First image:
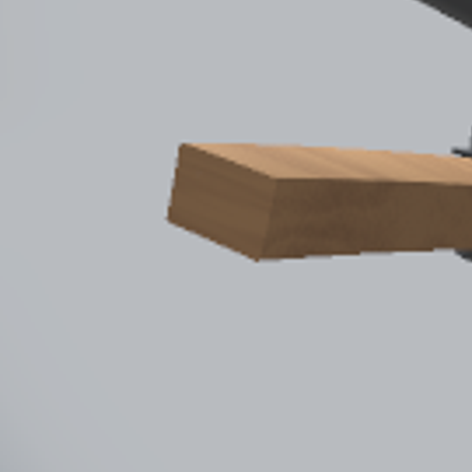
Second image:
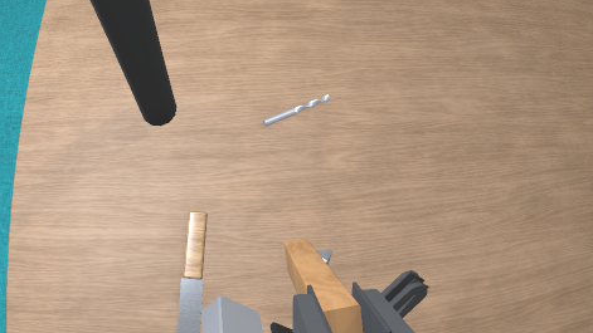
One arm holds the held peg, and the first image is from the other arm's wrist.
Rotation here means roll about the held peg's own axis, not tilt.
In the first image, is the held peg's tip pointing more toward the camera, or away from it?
toward
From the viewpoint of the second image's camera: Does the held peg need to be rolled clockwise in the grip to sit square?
yes
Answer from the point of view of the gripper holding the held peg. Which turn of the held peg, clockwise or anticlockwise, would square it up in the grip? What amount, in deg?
clockwise, 7 deg
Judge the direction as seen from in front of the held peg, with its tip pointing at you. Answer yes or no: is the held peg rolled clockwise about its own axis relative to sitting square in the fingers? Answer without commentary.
yes
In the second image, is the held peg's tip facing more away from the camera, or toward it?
away
